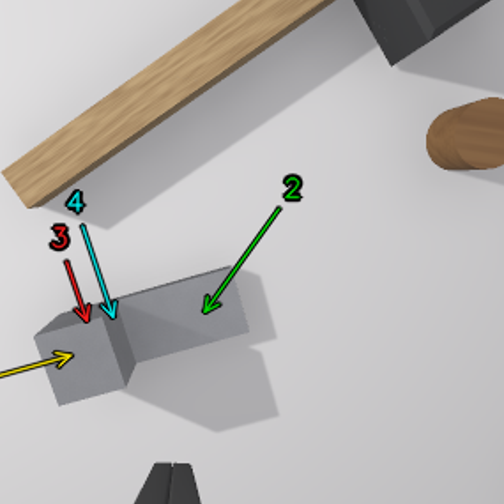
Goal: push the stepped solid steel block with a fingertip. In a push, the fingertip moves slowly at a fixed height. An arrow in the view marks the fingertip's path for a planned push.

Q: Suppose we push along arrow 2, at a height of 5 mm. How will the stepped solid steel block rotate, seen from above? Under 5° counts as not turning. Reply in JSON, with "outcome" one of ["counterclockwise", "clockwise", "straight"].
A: {"outcome": "clockwise"}
